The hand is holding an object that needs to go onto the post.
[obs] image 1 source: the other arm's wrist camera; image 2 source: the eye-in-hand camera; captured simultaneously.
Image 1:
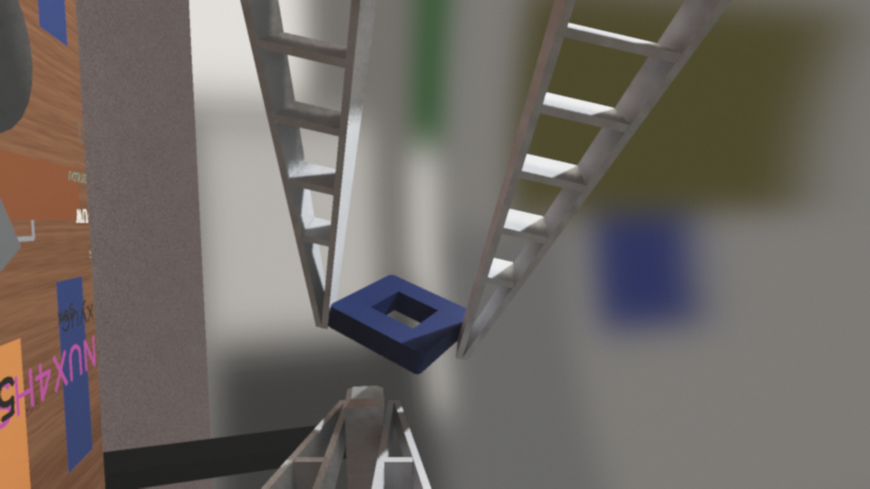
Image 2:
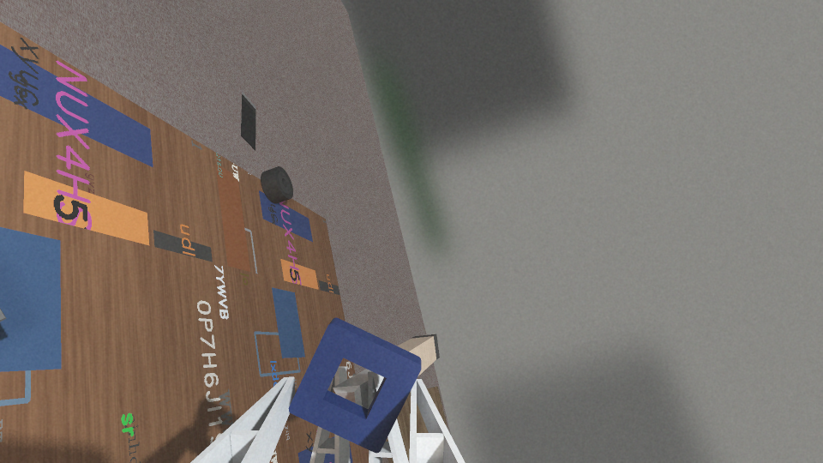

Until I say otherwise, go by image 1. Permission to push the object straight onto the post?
No. Swing the object's tail end 11° to the left and 13° further from the camera, pivoting on its leading end. Roll it 34° anticlockwise, as seen from its tail end. Shift the object 10 mm to the left and 9 mm nearer to the camera. Then slide it straight on.
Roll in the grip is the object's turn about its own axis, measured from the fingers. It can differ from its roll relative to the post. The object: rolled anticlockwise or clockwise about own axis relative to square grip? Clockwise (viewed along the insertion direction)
Clockwise
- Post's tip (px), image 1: (364, 392)
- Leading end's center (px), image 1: (400, 328)
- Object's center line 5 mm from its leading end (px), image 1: (404, 312)
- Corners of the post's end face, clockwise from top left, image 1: (352, 386), (377, 385), (377, 397), (351, 399)
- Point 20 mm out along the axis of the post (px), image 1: (361, 316)
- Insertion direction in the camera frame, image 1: [0.00, 0.98, 0.18]
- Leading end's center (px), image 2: (357, 379)
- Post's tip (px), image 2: (345, 402)
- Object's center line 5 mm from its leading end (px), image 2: (355, 387)
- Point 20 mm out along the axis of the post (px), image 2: (319, 421)
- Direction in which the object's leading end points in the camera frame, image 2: [0.01, -0.08, 1.00]
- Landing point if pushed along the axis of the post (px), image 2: (371, 371)
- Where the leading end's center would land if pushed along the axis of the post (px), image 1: (401, 374)
